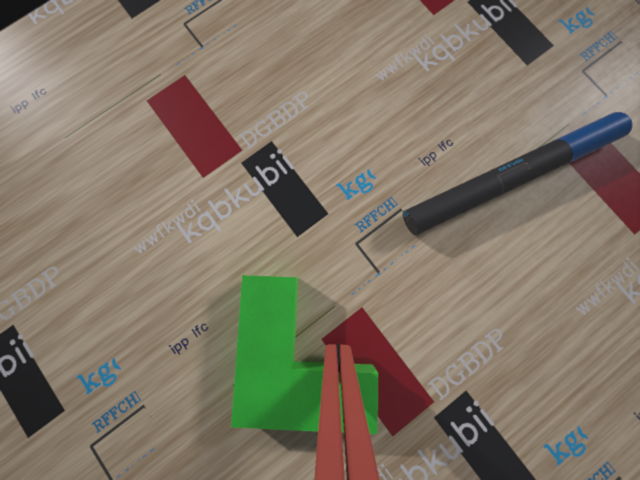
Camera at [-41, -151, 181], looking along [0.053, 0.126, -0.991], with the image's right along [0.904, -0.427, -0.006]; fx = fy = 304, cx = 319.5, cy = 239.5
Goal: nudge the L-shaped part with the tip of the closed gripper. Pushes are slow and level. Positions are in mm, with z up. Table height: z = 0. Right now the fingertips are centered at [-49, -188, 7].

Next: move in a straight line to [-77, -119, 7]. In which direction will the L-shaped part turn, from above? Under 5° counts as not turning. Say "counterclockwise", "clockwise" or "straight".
counterclockwise

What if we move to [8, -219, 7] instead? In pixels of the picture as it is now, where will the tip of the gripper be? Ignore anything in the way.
[457, 356]

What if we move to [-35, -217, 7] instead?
[384, 387]
